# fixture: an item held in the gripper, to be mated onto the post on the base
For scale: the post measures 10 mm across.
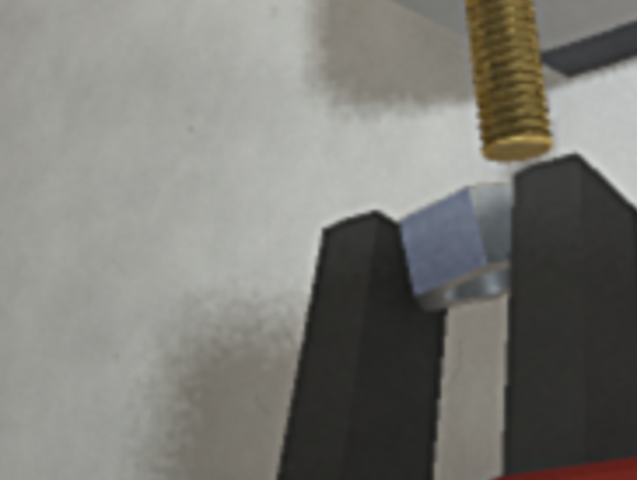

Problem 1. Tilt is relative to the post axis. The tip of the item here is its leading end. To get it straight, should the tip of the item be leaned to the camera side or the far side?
Lean it 4° to the camera side.

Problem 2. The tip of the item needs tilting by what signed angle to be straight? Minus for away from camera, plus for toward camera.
+4°

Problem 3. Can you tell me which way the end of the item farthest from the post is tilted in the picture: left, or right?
Right

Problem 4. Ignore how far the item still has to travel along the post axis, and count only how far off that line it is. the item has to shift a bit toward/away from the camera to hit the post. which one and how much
away, 13.8 mm

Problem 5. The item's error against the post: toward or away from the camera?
Toward

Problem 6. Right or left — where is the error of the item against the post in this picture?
Left

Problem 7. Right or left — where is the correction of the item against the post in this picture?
Right

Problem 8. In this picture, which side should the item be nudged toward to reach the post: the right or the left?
It should be nudged toward the right.
